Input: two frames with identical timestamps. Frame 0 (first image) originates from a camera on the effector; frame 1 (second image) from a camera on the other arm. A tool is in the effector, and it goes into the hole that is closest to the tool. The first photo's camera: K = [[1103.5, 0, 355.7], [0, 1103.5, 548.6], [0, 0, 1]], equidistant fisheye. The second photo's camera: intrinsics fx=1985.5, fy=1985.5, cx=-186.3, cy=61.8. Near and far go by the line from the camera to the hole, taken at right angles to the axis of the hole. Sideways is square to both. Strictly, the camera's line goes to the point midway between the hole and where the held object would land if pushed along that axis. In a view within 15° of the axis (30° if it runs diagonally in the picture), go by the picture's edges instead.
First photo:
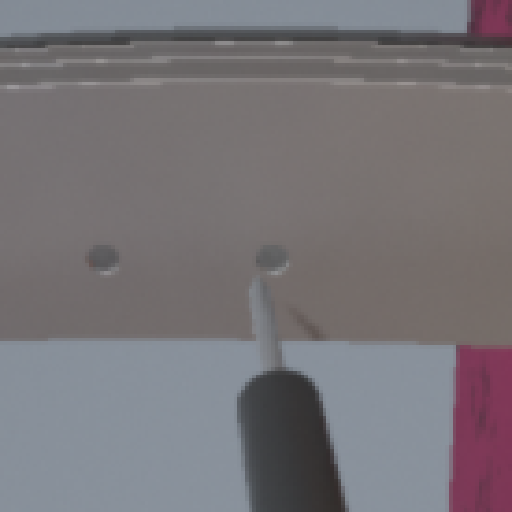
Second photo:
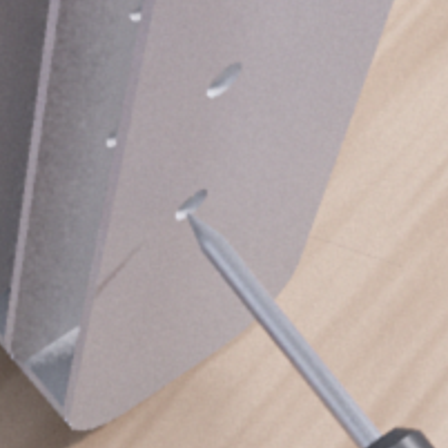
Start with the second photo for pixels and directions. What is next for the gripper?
Swing the tool's back end 4.8 degrees right and 7.0 degrees closer to the camera, pivoting on its leading end. Move the tool 1.2 mm right and 3.6 mm farther from the camera. Then push it straight in.
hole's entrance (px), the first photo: (272, 259)
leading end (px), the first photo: (257, 277)
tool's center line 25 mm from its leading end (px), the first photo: (269, 349)
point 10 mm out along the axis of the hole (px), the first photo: (269, 284)
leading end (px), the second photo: (187, 213)
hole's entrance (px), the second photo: (191, 204)
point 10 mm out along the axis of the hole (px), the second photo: (240, 255)
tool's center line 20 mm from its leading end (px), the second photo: (280, 329)
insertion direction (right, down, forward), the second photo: [-0.57, -0.66, 0.49]
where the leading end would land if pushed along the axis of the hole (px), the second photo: (179, 204)
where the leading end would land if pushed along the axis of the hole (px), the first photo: (257, 273)
